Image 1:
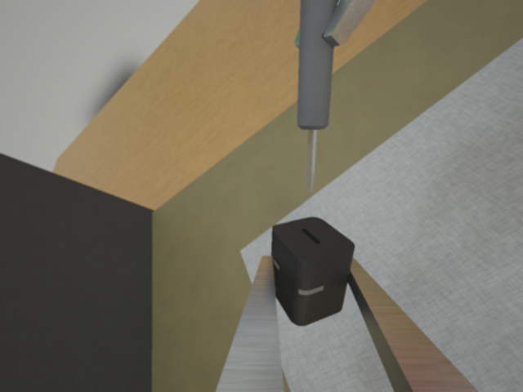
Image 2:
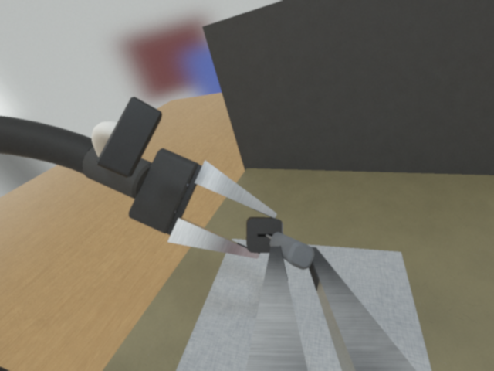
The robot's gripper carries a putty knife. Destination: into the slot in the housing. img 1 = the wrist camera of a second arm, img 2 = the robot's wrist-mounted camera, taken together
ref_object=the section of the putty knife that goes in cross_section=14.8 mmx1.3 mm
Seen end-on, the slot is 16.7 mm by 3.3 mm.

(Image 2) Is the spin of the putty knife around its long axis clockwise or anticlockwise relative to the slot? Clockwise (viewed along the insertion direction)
Clockwise

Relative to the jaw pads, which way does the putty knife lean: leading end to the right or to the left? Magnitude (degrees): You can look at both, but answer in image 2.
Left, 5°

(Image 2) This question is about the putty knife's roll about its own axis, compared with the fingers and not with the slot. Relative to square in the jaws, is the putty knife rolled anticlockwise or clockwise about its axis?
Clockwise

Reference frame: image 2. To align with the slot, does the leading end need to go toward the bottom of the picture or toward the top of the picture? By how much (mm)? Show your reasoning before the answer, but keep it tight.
Leading end at (271, 237), slot at (265, 235)
Gap along the axis ≈ 29.1 mm
Pushed straight in, it lands at (268, 233)
Its miss has a component of 1.8 px toward the top of the picture
Scale that way ≈ 0.92 px/mm
Offset = 1.8 / 0.92 = 2.0 mm
Answer: Down, 2.0 mm

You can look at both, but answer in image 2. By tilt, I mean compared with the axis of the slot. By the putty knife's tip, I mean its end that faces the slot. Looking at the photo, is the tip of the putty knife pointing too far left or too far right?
It's pointing too far left.

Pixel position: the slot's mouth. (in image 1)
(310, 235)

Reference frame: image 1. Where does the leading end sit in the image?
(309, 188)

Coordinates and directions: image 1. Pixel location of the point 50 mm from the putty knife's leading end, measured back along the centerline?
(314, 89)

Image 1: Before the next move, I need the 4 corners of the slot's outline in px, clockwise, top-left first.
(300, 229), (305, 228), (321, 242), (316, 244)

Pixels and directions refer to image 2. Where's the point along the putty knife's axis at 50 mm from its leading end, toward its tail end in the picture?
(285, 245)

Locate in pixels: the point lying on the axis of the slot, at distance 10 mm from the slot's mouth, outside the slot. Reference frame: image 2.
(265, 236)

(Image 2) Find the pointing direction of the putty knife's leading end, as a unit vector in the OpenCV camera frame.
[-0.10, 0.09, 0.99]

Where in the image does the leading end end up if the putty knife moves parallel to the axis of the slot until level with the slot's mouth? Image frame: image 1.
(304, 233)

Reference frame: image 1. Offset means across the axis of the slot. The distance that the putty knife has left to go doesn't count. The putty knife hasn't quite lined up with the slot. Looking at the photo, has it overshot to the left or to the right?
It has overshot to the left.

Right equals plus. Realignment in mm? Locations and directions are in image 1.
3.6 mm
